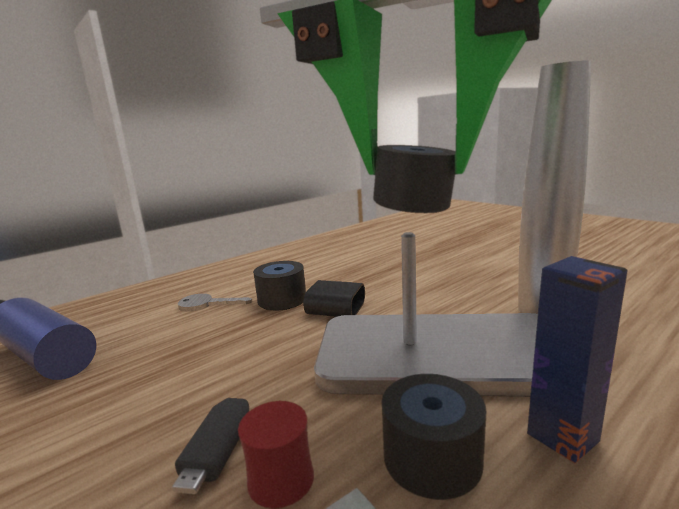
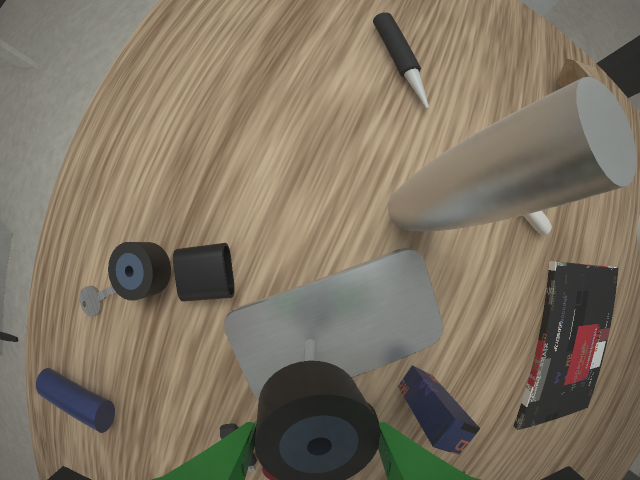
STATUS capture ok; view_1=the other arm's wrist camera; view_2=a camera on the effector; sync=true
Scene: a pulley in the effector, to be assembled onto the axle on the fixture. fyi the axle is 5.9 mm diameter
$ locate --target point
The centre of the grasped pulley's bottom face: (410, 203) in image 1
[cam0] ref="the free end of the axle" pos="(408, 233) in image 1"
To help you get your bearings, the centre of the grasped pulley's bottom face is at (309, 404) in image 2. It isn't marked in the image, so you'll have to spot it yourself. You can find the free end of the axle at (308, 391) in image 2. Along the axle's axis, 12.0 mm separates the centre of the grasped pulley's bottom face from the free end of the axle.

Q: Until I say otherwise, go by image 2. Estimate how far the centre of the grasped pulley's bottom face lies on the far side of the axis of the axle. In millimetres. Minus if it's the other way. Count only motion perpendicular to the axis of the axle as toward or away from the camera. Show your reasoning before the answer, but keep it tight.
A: Image 2: leading end at (309, 404), axle at (308, 391)
Image 1: leading end at (410, 203), axle at (408, 233)
Let g be the gap along the axis, d the offset away from image 2's camera, and s the offset to the right in image 2
s ≈ 0.6 mm
In image 2 it looks 4.1 mm out along the axis: 0.48 g + 0.88 d - 0.01 s = 4.1
In image 1 it looks 12.0 mm out along the axis: 0.96 g - 0.25 d - 0.09 s = 12.0
Solving: g = 12.1 mm, d = -1.9 mm
Answer: -1.9

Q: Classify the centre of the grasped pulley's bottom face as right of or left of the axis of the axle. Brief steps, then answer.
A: Leading end at (309, 404), axle at (308, 391)
Gap along the axis ≈ 12.0 mm
Pushed straight on, it lands at (310, 386)
Its miss has a component of 1.8 px right
Scale that way ≈ 2.91 px/mm
Offset = 1.8 / 2.91 = 0.6 mm
Answer: right

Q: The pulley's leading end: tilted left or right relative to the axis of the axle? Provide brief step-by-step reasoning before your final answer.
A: Leading end at (309, 404)
20 mm back along its center line: (318, 443)
If it were straight, that would be at (307, 443)
The difference has a component of 11.0 px right
At about 4.09 px/mm, that's 11.0 / 4.09 = 2.7 mm
Its rear end leans asin(2.7 / 20) = 8° that way, so its leading end points left
Answer: left
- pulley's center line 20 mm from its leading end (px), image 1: (417, 153)
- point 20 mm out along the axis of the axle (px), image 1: (407, 184)
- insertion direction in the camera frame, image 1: [0.07, 0.95, 0.31]
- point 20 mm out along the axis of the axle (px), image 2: (306, 423)
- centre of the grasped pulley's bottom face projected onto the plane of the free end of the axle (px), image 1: (411, 232)

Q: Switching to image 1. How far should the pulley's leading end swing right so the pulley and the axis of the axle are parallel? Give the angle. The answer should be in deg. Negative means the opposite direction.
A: 7

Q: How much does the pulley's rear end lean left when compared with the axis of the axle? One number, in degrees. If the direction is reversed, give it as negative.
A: -7
